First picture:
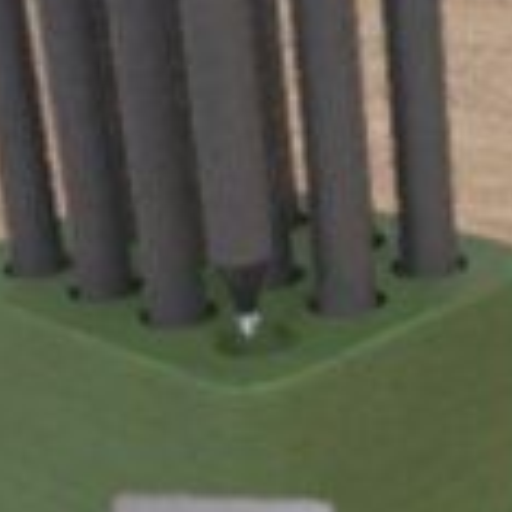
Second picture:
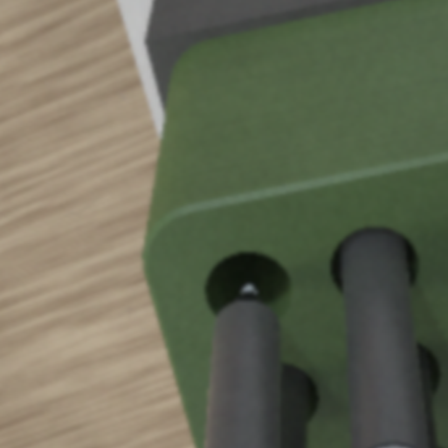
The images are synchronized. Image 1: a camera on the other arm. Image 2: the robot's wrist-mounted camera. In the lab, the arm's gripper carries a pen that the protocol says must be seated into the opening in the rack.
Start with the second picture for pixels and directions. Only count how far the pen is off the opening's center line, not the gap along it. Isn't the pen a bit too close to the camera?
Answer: Yes
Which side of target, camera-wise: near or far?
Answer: Near.
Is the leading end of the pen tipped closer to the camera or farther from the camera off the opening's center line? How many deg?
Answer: 0 deg
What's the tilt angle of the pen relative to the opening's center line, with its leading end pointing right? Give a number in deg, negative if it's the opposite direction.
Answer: 0
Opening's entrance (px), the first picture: x=257, y=340
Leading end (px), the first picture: x=249, y=333
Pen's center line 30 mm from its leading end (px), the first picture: x=222, y=89
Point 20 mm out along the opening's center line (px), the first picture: x=240, y=182
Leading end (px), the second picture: x=249, y=288
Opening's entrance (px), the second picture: x=248, y=291
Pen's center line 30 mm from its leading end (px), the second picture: x=243, y=426
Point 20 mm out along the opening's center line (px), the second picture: x=244, y=377
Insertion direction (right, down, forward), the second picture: [0.00, -0.54, 0.84]
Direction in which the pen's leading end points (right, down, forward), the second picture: [0.00, -0.54, 0.84]
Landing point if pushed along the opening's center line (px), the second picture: x=249, y=283
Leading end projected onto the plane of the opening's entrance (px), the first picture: x=250, y=342
